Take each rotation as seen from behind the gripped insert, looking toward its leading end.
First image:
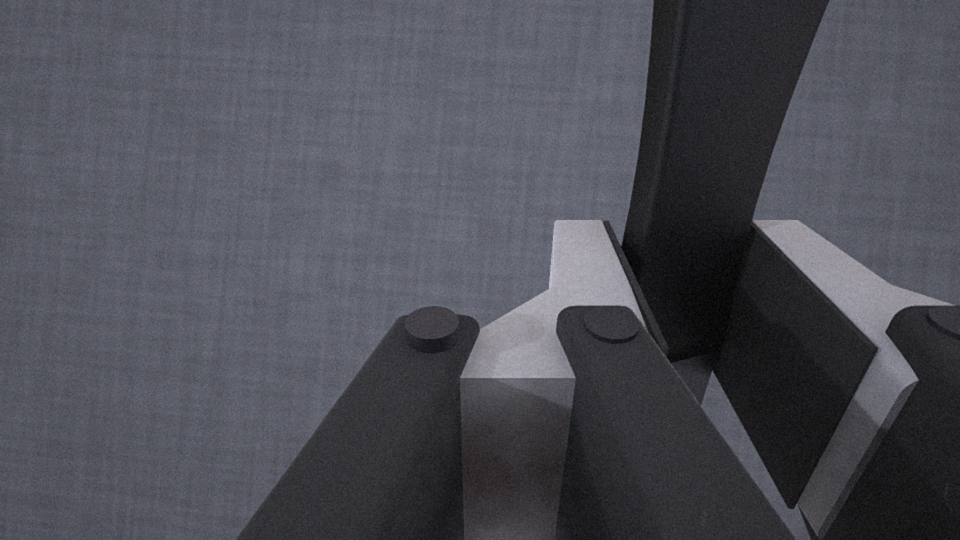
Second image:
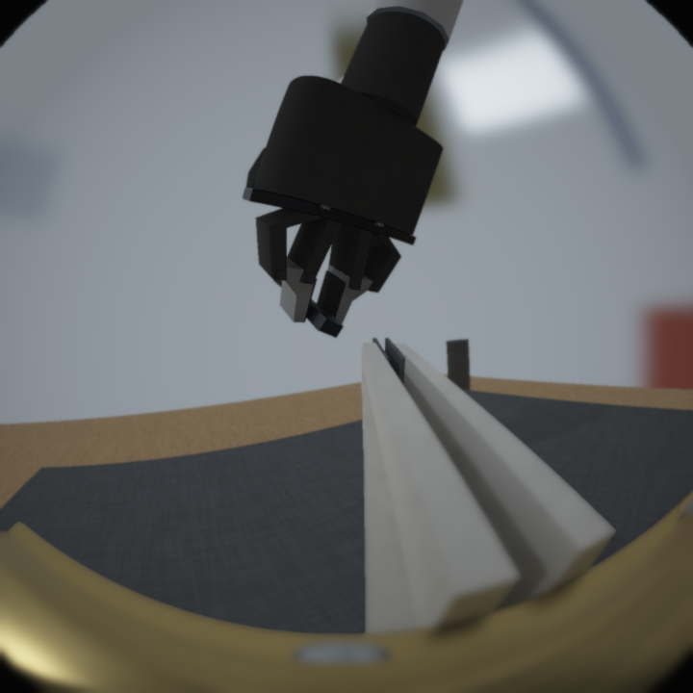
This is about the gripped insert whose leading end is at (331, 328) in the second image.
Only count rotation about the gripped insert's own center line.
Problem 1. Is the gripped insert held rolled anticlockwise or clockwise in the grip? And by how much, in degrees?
18° anticlockwise

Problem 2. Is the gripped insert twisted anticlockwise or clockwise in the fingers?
anticlockwise
